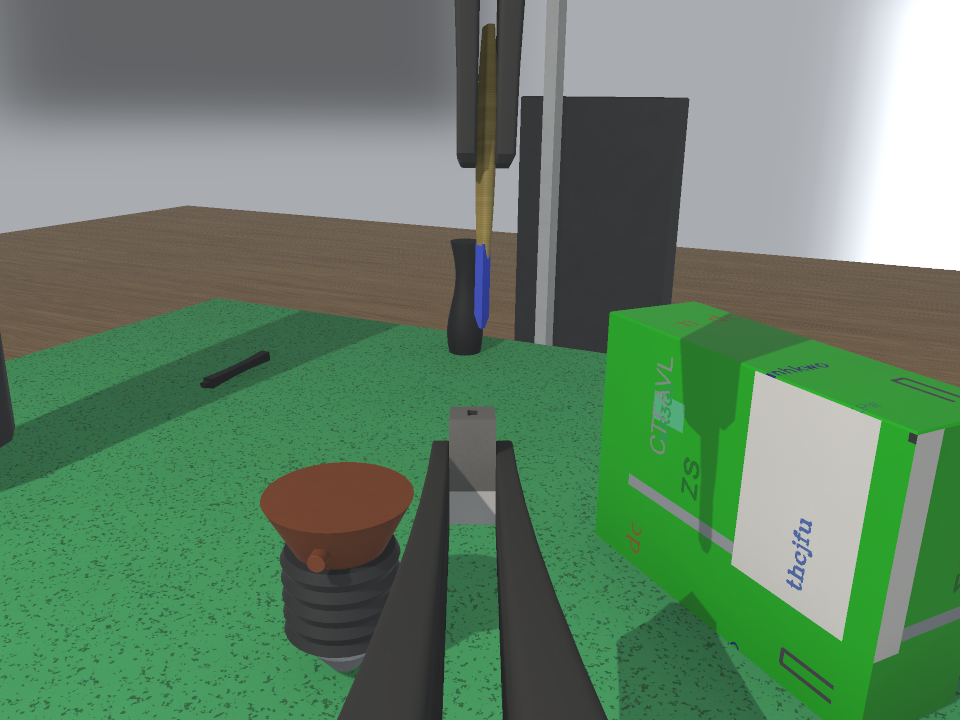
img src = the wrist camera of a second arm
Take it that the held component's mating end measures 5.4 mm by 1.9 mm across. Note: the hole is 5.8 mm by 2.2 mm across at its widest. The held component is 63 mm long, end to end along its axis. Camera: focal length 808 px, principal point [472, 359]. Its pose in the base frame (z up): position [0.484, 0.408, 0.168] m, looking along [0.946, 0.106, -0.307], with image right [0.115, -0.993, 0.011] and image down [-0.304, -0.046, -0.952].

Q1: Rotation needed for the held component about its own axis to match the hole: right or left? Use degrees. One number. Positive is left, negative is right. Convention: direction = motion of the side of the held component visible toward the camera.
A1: 18
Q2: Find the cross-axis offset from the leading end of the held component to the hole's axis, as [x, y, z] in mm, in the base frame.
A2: [3.3, 2.4, -0.6]
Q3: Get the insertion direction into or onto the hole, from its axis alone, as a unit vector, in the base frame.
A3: [-0.16, -0.03, -0.99]
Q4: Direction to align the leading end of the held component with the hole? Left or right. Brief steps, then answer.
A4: Tip at [481, 328], hole at [472, 412]
Gap along the axis ≈ 19.7 mm
Pushed straight in, it lands at [481, 416]
Its miss has a component of 9.1 px right
Scale that way ≈ 4.44 px/mm
Offset = 9.1 / 4.44 = 2.0 mm
So: left
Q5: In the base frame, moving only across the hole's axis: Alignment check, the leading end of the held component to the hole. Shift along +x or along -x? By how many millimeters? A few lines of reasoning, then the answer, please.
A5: Move right ≈ -2.1 mm, along [0.11, -0.99, 0.01]
Move farther from the camera ≈ 3.6 mm, along [0.98, 0.11, -0.16]
x: -2.1 × 0.11 + 3.6 × 0.98 = 3.3 mm
So: 3.3 mm +x
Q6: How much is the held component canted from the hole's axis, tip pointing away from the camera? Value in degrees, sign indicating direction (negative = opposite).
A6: 1
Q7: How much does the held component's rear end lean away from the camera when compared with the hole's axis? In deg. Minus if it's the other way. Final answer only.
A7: -1
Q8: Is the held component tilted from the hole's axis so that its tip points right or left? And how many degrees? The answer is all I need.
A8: 1 degree left
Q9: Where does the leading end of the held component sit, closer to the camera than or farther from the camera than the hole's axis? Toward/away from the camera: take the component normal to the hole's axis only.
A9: closer
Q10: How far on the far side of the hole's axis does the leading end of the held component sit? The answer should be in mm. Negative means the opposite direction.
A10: -3.6
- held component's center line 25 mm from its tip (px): [484, 212]
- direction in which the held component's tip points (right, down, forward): [-0.02, 0.98, 0.17]
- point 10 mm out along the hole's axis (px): [472, 369]
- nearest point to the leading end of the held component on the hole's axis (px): [472, 326]
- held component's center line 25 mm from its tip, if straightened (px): [481, 212]
